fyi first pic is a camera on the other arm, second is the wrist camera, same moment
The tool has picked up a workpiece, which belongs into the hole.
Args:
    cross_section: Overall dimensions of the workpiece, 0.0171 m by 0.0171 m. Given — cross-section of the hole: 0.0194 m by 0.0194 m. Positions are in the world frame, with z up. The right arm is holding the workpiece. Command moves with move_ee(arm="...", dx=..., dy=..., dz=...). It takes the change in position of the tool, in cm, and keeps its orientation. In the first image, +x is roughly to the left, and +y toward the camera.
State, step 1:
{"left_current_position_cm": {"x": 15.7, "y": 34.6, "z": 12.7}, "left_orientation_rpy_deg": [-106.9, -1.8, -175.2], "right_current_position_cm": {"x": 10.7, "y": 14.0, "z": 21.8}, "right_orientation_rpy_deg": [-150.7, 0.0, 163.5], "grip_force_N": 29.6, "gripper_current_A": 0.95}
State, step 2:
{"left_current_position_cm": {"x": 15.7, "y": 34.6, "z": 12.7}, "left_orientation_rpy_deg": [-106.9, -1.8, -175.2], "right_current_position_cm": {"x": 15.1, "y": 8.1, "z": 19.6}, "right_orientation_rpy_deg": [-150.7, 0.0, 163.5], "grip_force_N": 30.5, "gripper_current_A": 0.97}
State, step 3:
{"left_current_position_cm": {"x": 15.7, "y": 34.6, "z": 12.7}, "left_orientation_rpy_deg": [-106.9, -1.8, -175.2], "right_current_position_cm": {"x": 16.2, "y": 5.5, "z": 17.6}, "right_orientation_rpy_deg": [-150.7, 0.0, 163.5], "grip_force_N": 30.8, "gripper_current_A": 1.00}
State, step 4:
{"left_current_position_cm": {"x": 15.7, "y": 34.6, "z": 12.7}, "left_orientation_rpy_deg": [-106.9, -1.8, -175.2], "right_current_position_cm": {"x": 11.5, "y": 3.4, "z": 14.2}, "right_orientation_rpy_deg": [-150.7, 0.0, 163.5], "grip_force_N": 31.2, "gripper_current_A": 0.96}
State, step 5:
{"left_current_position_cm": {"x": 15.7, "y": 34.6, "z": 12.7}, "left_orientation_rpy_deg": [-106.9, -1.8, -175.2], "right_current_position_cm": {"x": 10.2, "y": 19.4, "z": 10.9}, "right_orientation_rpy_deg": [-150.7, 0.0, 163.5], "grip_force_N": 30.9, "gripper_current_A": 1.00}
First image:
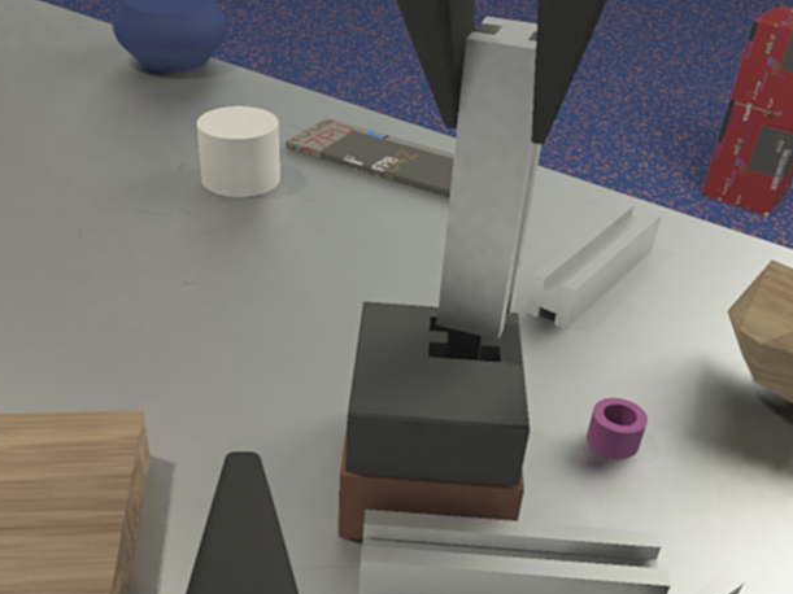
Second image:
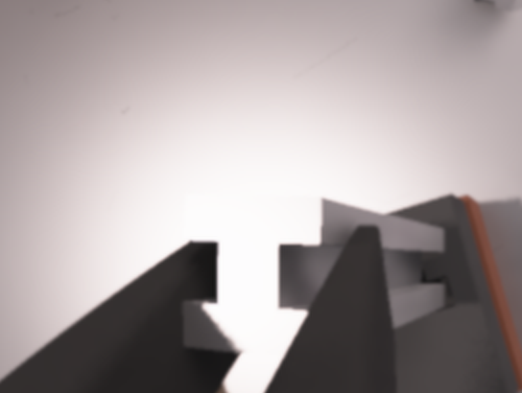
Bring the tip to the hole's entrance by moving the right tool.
move_ee(arm="right", dx=0.2, dy=0.2, dz=-0.7)
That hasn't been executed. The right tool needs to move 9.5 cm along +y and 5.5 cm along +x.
move_ee(arm="right", dx=5.5, dy=9.5, dz=0.0)
